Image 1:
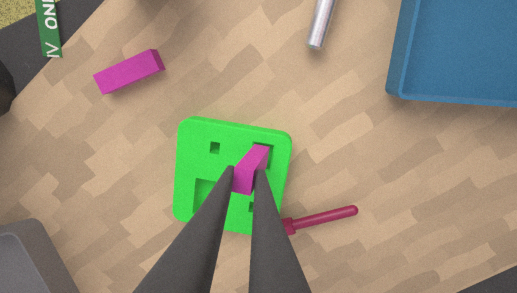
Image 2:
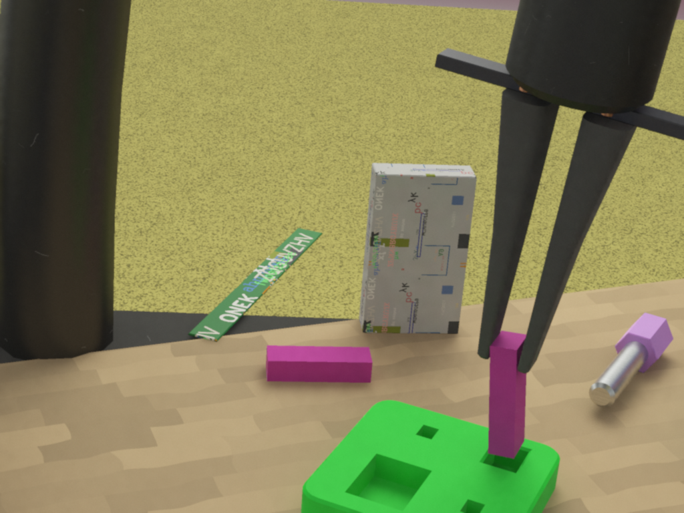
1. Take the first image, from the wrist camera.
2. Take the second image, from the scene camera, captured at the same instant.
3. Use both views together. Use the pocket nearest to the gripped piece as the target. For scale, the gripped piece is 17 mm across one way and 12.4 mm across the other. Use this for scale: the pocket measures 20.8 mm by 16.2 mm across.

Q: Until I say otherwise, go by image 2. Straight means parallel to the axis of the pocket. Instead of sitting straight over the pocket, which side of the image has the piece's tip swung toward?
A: Right
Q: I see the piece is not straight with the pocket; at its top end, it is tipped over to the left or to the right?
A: It is tipped to the left.
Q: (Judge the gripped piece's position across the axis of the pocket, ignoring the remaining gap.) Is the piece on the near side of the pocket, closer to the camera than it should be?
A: No
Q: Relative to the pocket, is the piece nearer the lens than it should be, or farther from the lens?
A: Farther
